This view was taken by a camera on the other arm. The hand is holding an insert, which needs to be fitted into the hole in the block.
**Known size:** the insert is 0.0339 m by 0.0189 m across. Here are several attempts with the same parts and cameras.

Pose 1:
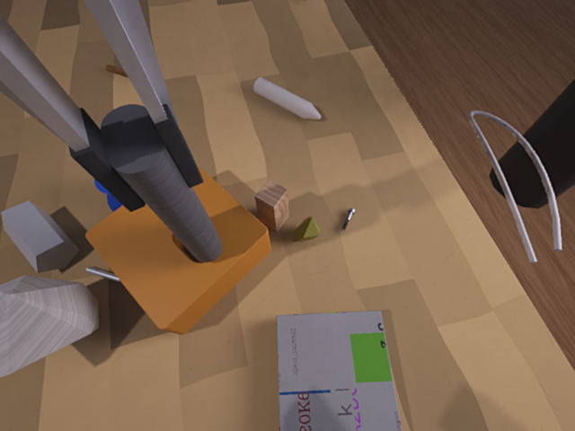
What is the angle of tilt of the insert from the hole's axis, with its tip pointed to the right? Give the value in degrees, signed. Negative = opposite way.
0
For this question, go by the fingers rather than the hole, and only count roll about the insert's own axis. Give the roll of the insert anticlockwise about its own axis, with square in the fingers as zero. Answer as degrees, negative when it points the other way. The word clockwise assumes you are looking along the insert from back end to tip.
0
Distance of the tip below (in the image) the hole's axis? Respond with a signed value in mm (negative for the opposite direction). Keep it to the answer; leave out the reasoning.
1.0
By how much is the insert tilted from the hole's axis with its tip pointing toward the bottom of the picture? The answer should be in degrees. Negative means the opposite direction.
0
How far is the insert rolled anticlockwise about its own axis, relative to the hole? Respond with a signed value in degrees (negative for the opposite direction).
-20
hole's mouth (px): (194, 240)
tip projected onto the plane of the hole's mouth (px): (206, 242)
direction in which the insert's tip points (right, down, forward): [0.01, 0.45, 0.89]

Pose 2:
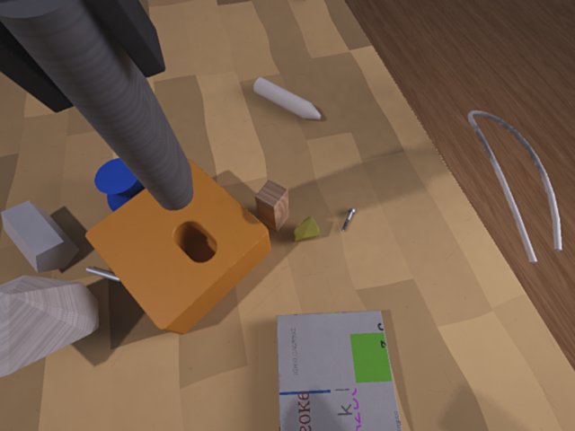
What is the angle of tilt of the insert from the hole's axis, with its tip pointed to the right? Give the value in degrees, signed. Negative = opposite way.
-2
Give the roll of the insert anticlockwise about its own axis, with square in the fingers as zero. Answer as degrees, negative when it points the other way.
-7
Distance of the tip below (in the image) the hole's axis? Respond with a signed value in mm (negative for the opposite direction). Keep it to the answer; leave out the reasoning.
-13.5
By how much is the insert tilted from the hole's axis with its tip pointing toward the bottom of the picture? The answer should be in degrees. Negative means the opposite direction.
-3
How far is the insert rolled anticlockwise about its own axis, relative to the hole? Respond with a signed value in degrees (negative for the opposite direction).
-34
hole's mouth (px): (194, 240)
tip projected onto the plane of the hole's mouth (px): (200, 222)
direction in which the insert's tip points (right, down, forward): [-0.02, 0.40, 0.92]

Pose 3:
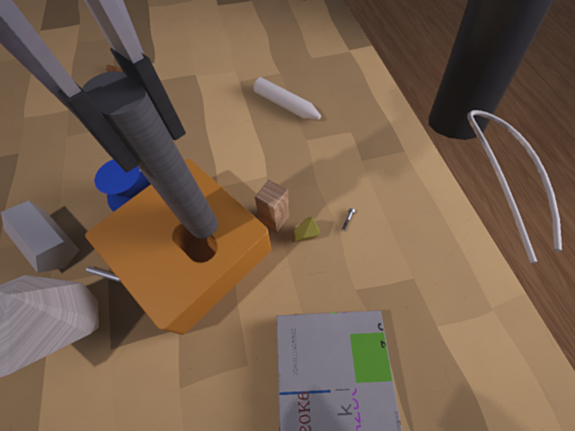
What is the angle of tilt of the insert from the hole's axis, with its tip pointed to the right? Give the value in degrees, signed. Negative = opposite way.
4
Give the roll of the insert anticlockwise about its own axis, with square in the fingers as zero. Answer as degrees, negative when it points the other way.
1
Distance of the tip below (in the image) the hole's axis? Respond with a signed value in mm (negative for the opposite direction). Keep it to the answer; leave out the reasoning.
-13.3
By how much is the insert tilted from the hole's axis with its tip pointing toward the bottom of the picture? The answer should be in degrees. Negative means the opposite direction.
6
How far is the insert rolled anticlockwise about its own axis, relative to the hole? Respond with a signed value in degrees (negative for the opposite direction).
0
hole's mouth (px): (194, 240)
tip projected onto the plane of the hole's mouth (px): (200, 223)
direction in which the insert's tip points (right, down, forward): [0.09, 0.53, 0.84]

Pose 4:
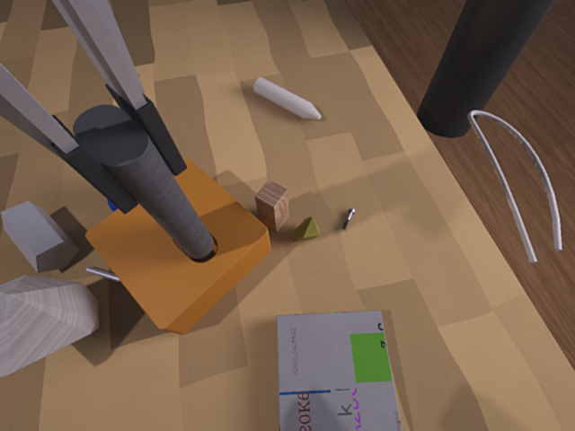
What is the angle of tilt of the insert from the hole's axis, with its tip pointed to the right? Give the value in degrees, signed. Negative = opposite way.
0
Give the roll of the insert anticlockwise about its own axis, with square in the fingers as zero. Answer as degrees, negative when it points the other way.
0
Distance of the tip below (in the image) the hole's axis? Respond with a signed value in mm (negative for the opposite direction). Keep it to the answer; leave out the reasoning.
0.0
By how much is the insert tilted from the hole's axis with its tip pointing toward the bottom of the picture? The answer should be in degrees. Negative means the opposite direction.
0
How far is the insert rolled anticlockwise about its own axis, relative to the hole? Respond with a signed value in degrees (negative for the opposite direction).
0
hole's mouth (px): (194, 240)
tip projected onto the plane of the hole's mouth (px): (194, 240)
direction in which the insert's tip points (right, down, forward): [0.01, 0.45, 0.89]
